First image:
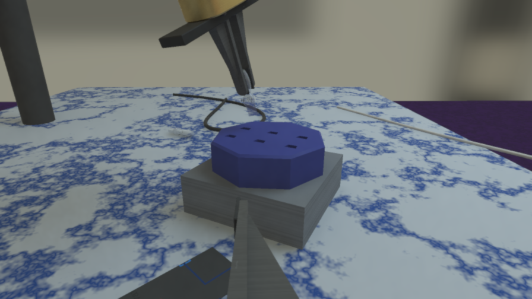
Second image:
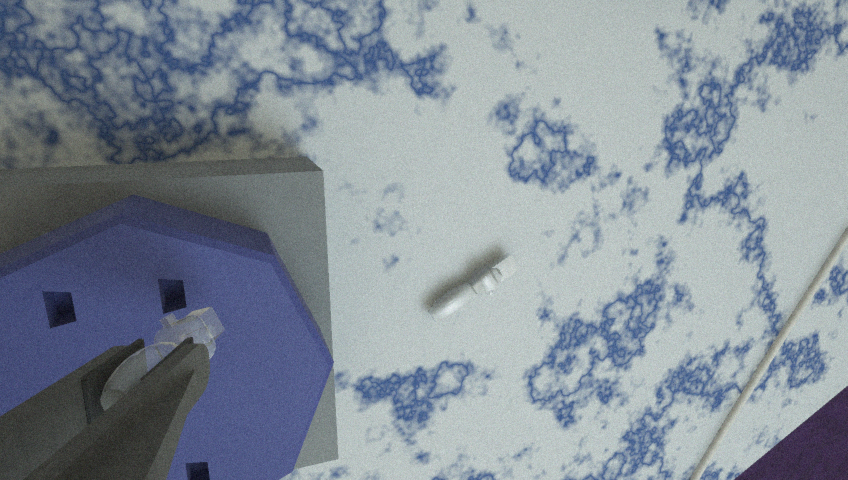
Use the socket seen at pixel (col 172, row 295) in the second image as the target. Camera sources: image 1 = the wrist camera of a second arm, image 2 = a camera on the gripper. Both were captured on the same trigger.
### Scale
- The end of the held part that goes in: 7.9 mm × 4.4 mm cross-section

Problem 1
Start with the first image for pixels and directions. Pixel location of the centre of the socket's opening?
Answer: (245, 128)
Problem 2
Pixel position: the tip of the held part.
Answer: (253, 114)
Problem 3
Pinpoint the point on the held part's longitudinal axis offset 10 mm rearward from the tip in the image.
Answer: (250, 104)
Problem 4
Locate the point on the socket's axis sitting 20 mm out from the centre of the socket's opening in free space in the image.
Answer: (245, 105)
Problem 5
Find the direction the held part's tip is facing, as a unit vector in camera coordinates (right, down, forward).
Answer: [0.23, 0.80, 0.56]
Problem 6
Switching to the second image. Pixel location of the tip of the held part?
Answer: (210, 321)
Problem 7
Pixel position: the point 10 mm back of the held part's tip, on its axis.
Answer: (193, 336)
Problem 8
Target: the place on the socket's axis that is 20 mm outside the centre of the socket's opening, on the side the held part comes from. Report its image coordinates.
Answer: (166, 329)
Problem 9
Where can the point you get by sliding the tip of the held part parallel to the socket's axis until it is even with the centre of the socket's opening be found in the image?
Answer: (210, 303)
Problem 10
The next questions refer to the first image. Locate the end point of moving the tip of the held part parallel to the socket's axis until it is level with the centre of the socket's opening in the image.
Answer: (253, 126)
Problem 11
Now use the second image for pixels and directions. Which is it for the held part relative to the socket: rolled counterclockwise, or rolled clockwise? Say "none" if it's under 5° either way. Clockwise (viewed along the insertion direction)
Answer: counterclockwise
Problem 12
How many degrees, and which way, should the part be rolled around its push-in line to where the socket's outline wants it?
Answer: 24° clockwise.
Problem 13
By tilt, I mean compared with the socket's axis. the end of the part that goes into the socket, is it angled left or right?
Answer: right
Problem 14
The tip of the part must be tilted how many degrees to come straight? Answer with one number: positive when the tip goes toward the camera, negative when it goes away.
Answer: +2°
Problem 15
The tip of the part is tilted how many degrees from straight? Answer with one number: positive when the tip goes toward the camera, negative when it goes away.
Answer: -2°
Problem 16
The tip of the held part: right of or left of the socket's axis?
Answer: right
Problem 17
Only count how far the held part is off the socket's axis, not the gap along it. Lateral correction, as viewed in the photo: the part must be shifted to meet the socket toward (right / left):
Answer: Left
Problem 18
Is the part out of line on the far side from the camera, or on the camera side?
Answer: On the far side from the camera, 1.8 mm.
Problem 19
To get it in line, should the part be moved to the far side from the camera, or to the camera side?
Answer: To the camera side, 1.8 mm.
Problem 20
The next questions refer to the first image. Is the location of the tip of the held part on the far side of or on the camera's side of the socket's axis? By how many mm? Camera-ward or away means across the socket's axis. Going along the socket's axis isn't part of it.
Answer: 5.3 mm to the far side
